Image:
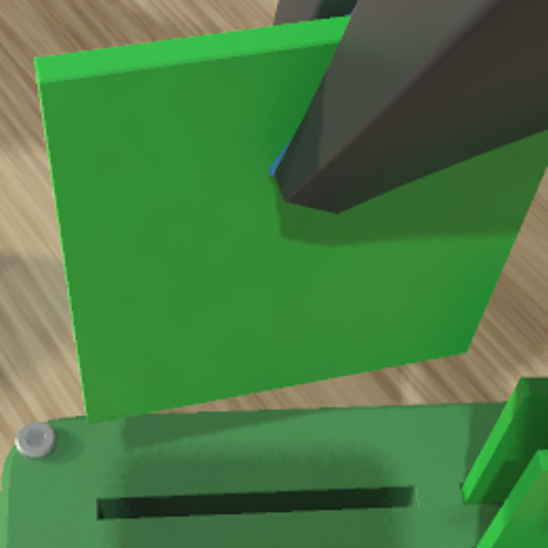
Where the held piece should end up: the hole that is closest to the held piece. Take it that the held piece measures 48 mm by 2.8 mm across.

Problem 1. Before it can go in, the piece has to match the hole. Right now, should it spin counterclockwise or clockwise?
clockwise

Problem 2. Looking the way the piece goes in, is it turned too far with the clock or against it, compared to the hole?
Against it
